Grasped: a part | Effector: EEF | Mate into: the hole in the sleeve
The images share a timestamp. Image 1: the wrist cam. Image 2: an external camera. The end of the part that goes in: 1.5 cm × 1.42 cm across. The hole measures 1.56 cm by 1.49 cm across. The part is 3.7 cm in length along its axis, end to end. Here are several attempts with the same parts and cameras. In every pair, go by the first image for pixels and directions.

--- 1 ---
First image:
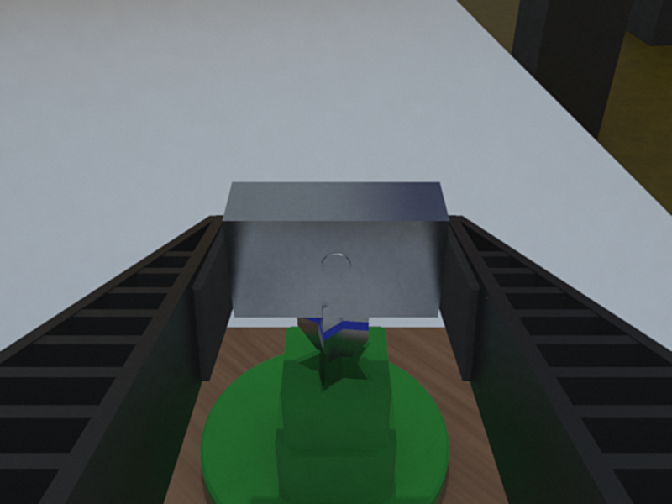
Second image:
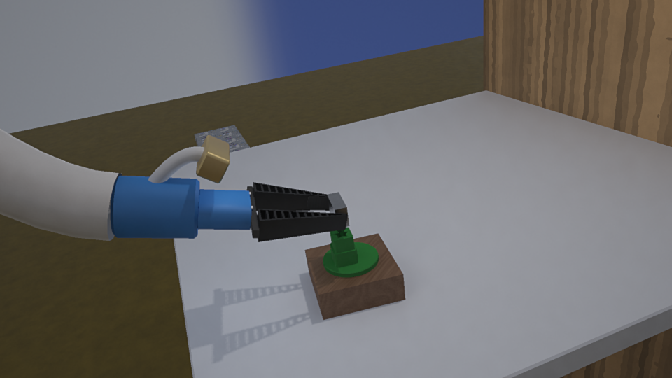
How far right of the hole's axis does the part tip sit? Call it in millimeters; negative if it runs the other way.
0.0

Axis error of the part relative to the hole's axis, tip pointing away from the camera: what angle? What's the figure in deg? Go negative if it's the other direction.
0

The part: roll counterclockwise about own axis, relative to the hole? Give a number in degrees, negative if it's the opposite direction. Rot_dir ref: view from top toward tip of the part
0

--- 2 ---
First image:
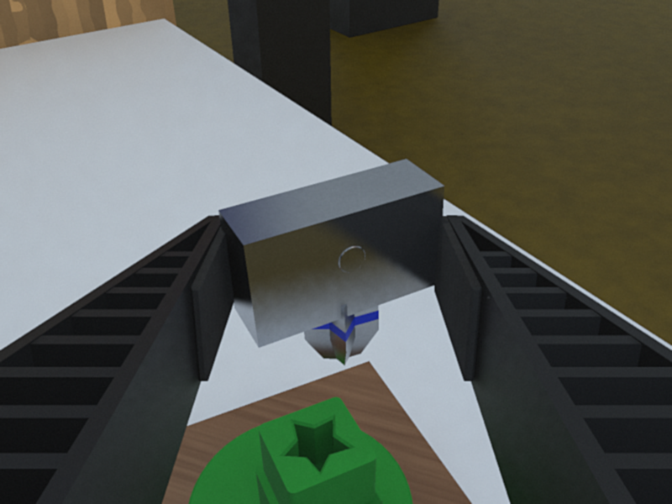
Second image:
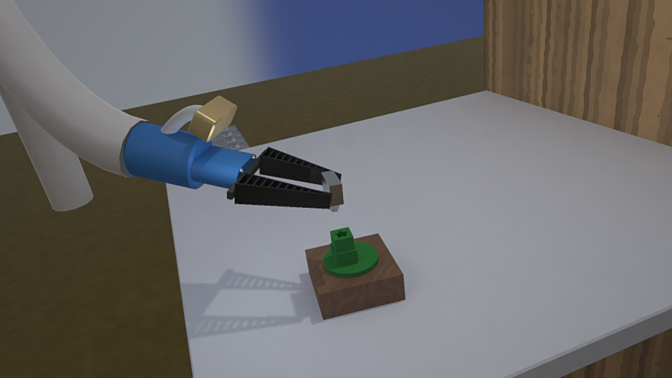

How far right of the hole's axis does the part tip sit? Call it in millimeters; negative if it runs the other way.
6.2

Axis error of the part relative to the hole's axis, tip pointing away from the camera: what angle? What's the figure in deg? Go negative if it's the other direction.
-2

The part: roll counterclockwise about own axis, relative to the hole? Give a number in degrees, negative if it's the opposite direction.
1

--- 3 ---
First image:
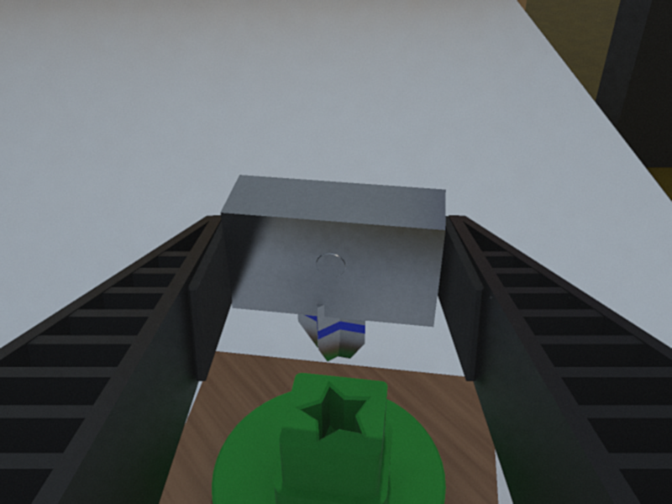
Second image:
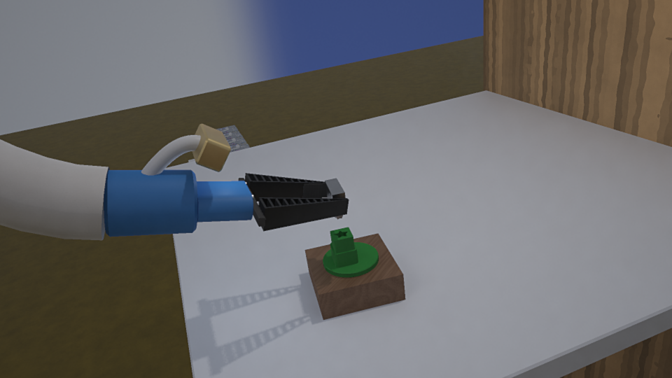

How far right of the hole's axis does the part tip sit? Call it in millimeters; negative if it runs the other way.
0.1

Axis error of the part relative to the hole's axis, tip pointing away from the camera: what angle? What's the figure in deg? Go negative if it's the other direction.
0

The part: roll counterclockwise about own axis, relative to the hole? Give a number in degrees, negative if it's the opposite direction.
0

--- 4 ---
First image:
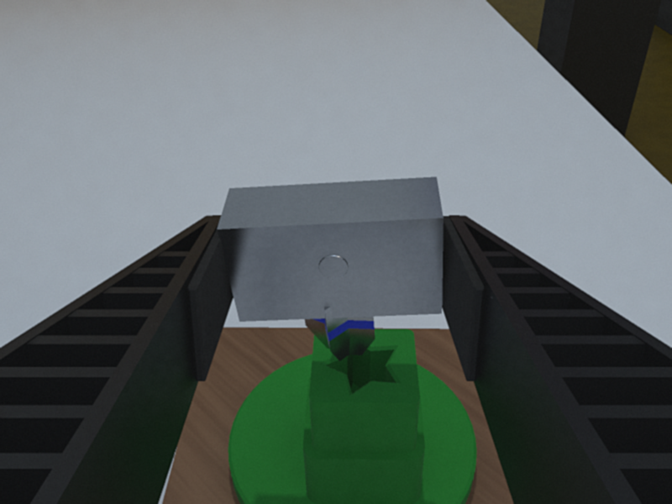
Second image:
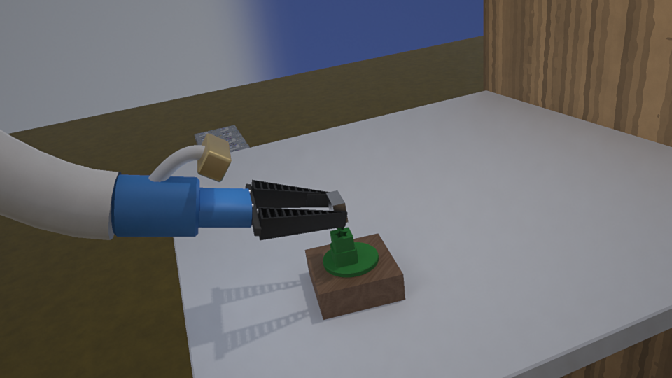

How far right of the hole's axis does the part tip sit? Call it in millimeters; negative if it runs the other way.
-3.8

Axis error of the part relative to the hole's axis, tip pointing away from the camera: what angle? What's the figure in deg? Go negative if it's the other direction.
1

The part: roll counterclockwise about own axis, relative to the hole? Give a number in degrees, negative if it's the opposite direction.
0
